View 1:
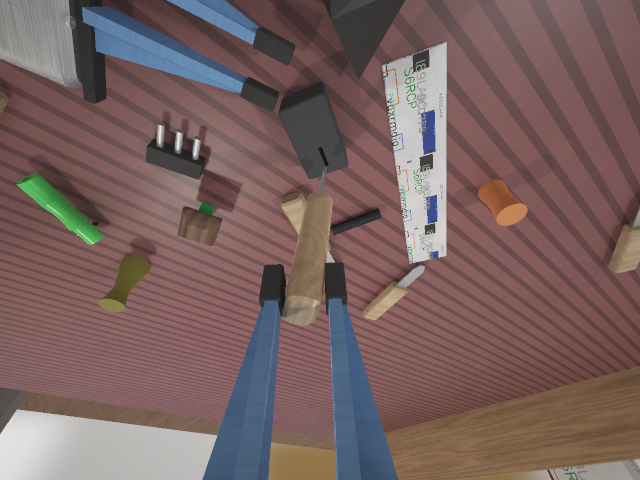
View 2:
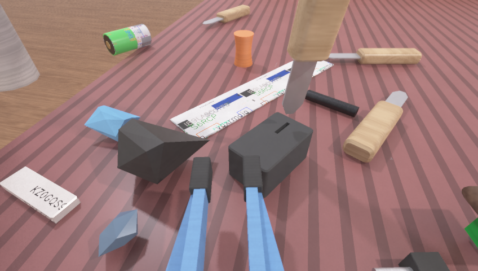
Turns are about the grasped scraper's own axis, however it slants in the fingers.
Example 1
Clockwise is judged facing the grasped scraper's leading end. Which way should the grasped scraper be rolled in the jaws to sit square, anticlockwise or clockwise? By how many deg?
Clockwise, 16 deg
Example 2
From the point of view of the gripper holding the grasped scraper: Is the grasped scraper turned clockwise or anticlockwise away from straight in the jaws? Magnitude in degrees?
Clockwise, 16 deg
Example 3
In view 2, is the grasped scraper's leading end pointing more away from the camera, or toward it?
Away
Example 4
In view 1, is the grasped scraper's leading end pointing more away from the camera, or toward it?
Away
